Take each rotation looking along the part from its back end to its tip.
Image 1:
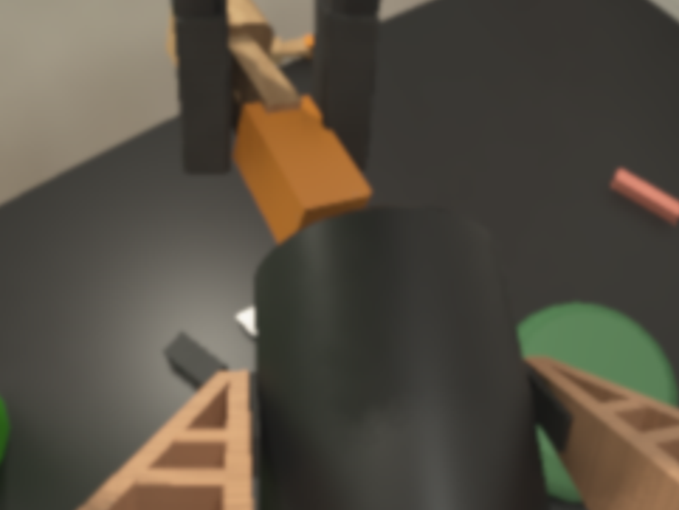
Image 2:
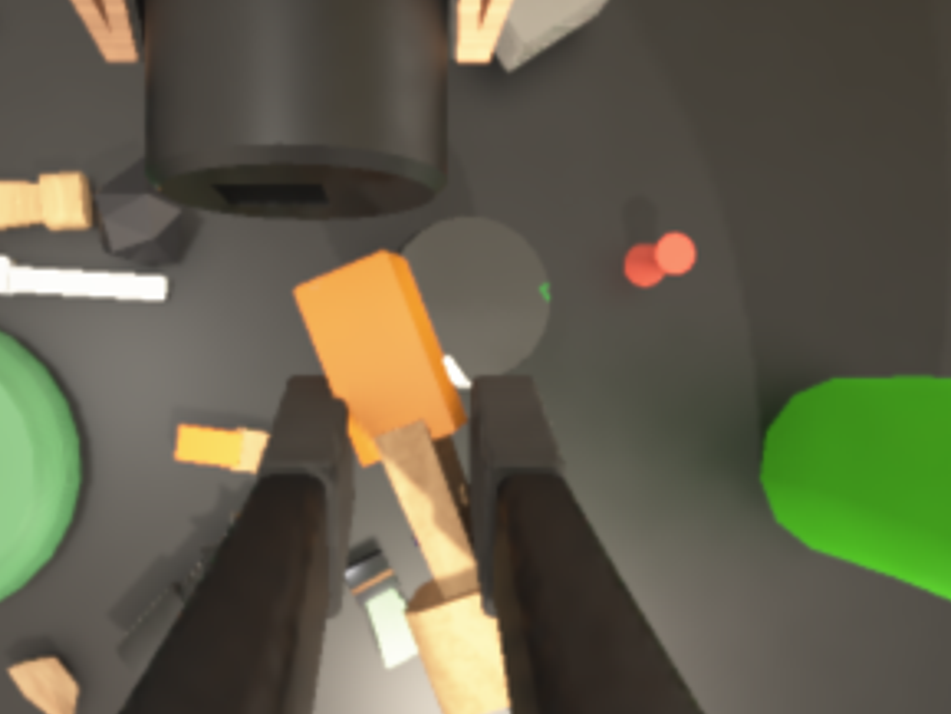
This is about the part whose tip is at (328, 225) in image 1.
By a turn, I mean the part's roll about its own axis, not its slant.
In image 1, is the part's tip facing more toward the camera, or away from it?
toward

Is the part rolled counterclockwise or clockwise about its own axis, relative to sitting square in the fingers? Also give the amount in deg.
counterclockwise, 11°
